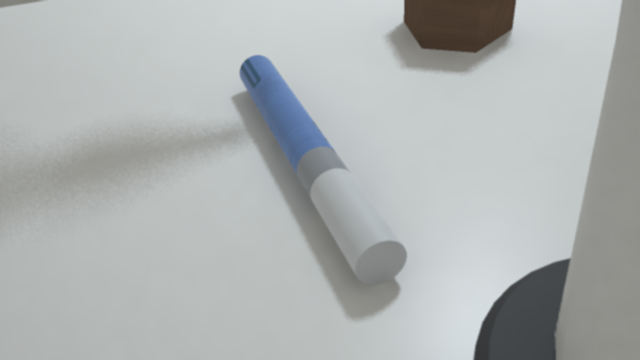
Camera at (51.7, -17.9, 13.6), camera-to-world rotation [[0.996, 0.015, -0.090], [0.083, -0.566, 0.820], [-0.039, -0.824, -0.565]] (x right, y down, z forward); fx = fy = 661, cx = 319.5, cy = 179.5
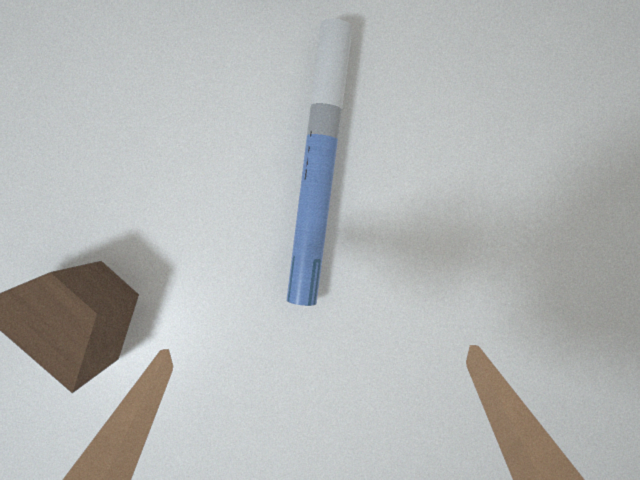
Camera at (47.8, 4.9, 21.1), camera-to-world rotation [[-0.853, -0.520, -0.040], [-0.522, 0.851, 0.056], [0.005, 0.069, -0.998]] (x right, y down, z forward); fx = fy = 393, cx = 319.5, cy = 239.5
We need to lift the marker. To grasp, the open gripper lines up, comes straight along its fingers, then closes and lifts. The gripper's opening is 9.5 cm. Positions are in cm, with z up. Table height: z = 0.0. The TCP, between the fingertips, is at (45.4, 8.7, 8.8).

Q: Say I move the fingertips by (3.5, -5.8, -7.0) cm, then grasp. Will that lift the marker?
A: No.
